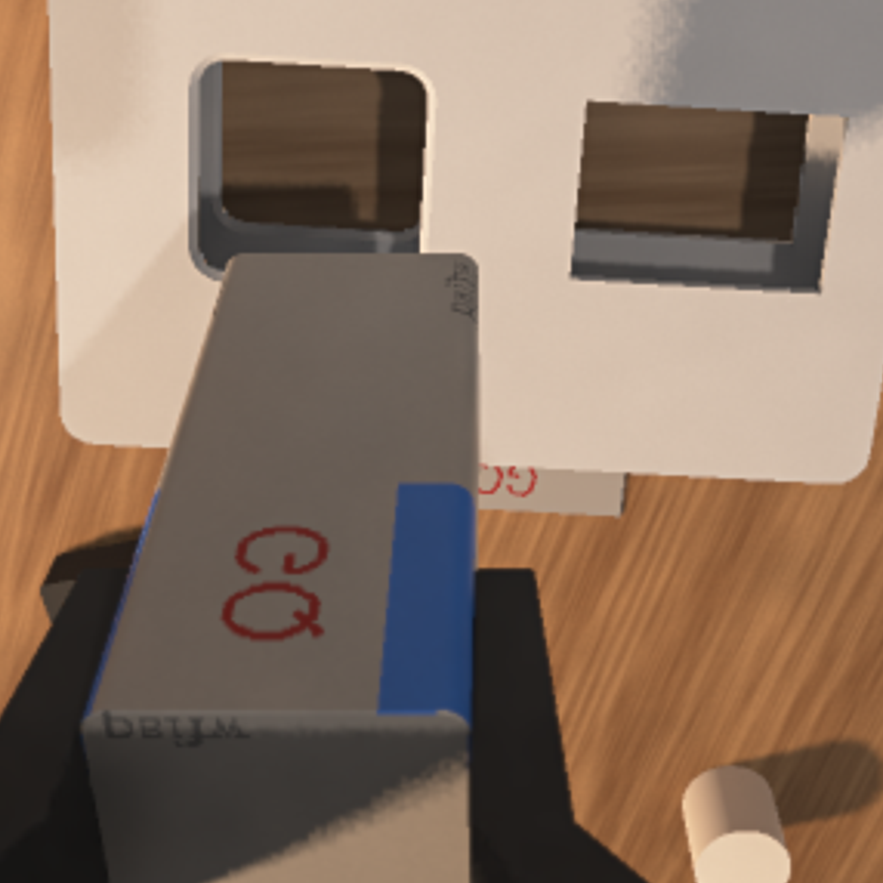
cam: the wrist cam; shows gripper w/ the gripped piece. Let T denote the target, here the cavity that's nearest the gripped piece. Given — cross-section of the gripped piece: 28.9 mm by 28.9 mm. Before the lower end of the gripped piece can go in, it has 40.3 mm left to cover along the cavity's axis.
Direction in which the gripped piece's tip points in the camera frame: [0.00, -0.46, 0.89]
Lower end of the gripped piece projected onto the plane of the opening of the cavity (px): [378, 233]

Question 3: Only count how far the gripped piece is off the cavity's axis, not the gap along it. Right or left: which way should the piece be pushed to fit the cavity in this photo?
It should be pushed to the left.

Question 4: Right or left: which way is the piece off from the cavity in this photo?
It's off to the right.
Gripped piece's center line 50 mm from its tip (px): [309, 684]

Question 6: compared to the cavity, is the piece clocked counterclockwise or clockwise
counterclockwise

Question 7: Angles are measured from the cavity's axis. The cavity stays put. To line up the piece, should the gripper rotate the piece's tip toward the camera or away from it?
Rotate the tip 9° away from the camera.

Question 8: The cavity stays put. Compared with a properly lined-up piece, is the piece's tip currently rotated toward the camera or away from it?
The tip is rotated 9° toward the camera.
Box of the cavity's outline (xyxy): [196, 59, 429, 285]

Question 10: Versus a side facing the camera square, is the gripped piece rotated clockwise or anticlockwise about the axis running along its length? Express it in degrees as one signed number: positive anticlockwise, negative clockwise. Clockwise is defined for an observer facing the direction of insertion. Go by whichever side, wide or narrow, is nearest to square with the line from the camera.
9
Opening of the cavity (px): [310, 175]
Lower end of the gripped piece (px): [357, 356]
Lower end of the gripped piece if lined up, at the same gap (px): [273, 288]

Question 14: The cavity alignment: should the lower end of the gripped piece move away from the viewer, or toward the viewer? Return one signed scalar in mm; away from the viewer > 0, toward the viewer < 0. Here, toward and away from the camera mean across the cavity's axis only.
-6.2

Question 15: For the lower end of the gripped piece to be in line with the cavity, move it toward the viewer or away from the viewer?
Toward
